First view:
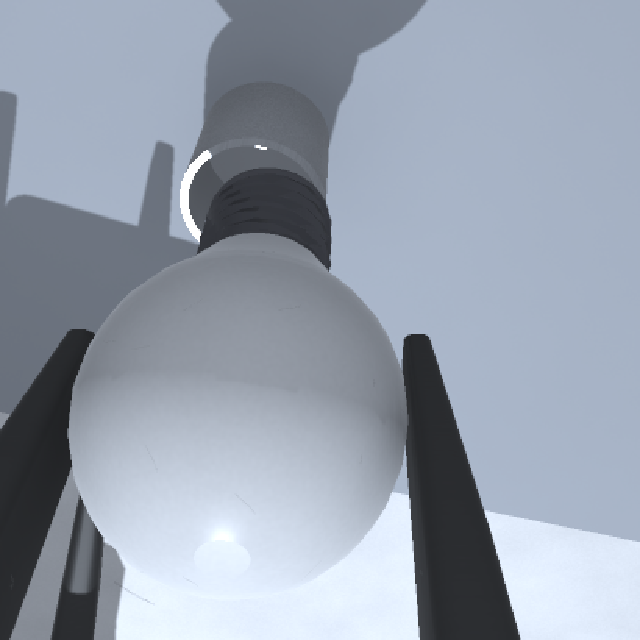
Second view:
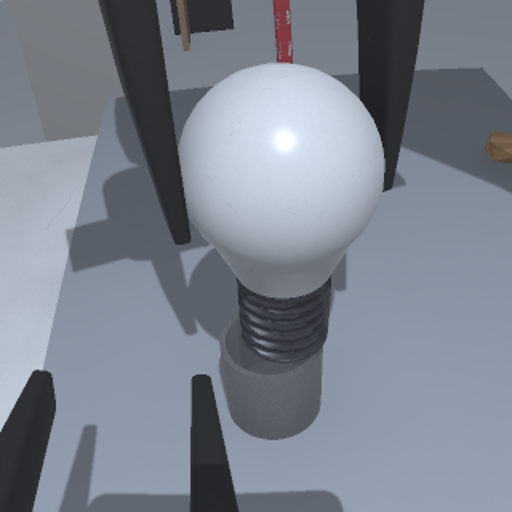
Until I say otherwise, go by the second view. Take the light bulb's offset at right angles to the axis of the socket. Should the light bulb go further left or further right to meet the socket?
left

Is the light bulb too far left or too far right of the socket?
right
